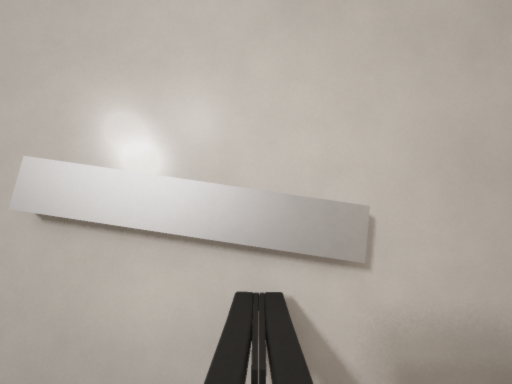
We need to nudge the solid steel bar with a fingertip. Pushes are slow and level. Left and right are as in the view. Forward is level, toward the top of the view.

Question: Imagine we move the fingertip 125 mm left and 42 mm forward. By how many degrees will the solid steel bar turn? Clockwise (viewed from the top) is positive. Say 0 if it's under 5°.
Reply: 0

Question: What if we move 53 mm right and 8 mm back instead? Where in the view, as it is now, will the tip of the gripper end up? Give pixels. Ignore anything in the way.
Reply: [377, 319]

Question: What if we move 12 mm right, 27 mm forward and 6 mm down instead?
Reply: [283, 241]

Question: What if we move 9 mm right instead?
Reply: [278, 300]
